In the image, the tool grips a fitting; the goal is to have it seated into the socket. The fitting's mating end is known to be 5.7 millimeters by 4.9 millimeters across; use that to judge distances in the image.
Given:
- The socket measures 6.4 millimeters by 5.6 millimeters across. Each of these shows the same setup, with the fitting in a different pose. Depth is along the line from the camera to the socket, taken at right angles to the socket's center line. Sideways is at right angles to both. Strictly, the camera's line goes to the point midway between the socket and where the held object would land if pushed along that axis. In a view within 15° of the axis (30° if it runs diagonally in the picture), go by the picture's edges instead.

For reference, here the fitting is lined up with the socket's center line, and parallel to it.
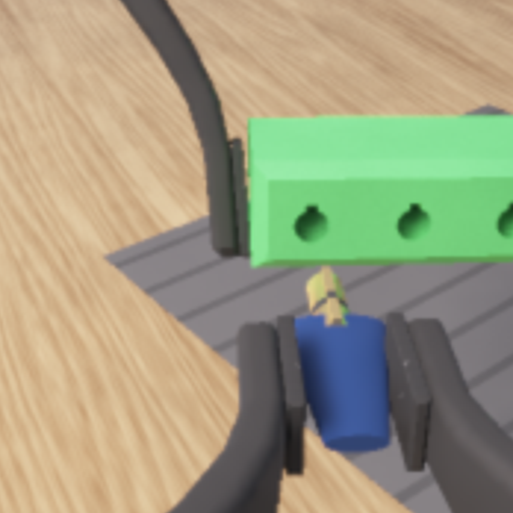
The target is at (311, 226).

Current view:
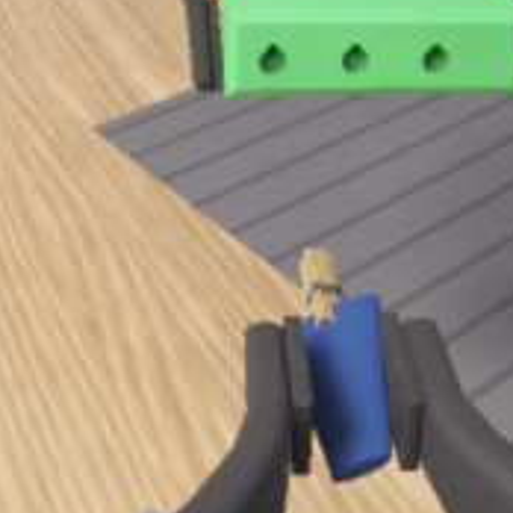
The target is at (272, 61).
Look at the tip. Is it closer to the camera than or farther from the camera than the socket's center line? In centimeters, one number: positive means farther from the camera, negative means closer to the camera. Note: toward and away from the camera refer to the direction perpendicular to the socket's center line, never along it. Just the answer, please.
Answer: +0.37
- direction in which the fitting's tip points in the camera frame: [-0.08, -0.55, 0.83]

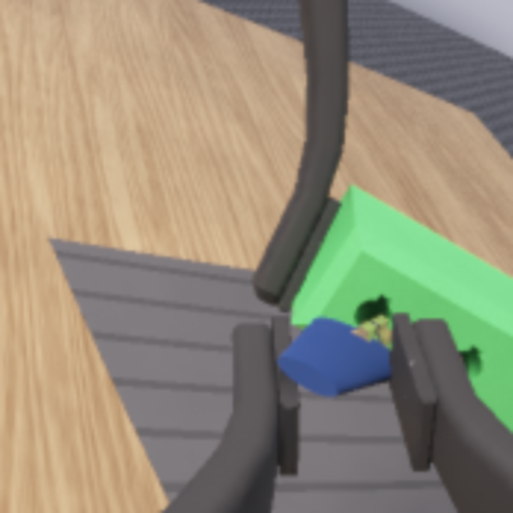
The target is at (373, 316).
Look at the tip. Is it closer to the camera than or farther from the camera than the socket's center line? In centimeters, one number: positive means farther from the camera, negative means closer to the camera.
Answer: -0.02
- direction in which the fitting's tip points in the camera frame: [0.31, 0.02, 0.95]

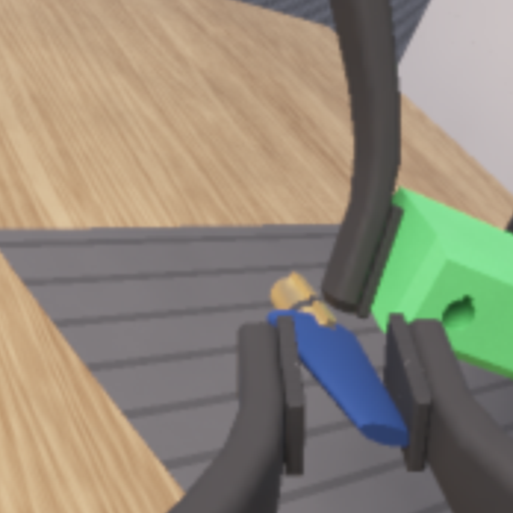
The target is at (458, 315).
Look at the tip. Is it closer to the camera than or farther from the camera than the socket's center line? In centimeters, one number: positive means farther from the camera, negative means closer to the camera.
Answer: -2.54
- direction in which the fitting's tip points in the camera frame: [-0.26, -0.33, 0.91]

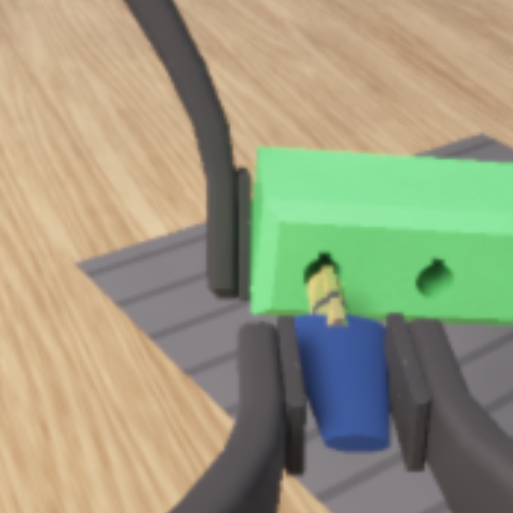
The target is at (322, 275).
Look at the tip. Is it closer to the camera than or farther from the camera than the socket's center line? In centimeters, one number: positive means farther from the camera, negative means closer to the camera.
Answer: +0.01
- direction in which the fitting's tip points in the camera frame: [-0.03, -0.37, 0.93]

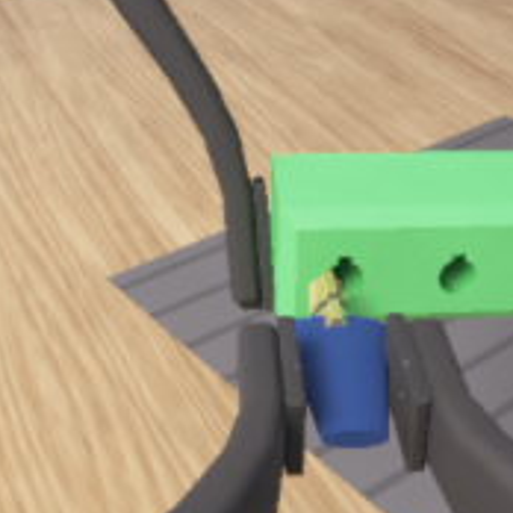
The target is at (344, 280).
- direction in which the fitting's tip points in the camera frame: [-0.02, -0.34, 0.94]

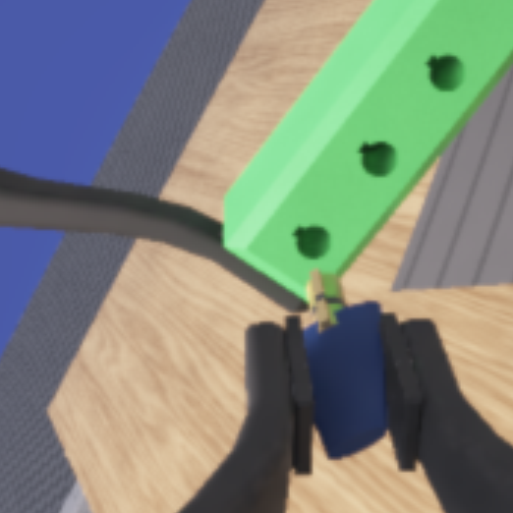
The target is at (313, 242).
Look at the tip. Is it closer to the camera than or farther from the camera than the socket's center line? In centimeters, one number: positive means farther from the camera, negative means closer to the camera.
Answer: +0.01
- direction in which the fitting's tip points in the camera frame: [-0.03, -0.37, 0.93]

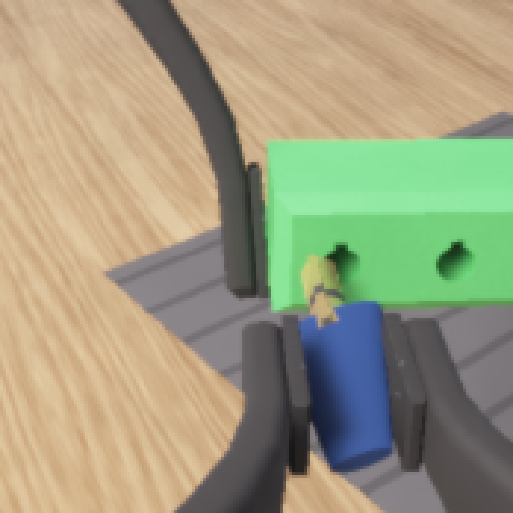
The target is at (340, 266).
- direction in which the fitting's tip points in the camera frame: [-0.07, -0.49, 0.87]
